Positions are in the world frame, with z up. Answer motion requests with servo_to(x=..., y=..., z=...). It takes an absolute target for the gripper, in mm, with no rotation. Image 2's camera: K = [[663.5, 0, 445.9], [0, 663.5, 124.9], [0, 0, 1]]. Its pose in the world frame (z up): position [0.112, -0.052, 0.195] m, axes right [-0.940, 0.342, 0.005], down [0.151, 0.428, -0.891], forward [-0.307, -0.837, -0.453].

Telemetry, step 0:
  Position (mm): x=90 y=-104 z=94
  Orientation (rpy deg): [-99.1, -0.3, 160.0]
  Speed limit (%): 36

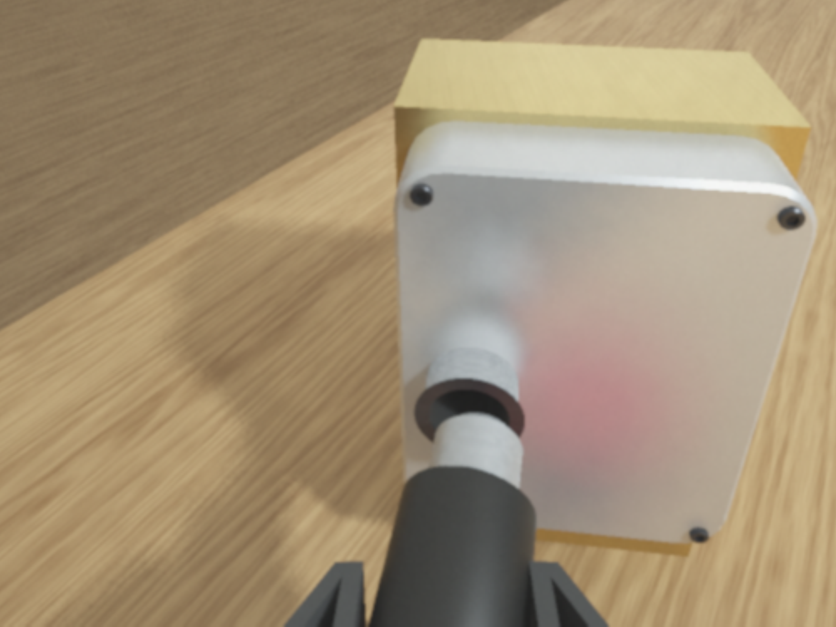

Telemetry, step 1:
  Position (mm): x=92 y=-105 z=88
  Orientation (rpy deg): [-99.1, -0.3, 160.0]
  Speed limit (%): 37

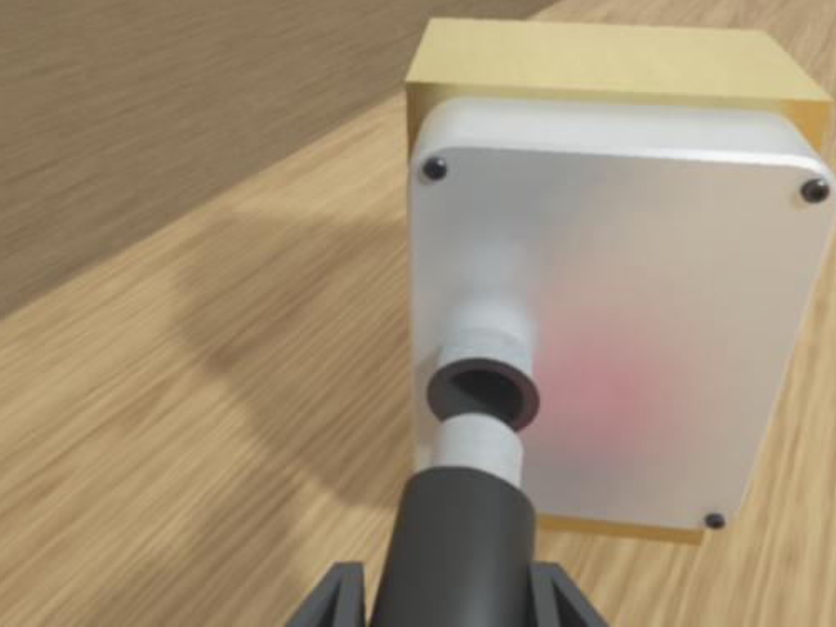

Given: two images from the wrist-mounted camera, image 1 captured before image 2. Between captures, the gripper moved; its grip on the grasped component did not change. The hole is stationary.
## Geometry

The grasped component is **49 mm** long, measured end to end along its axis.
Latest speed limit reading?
37%

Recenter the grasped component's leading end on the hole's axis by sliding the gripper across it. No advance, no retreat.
servo_to(x=92, y=-105, z=88)

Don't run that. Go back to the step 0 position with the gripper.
servo_to(x=90, y=-104, z=94)
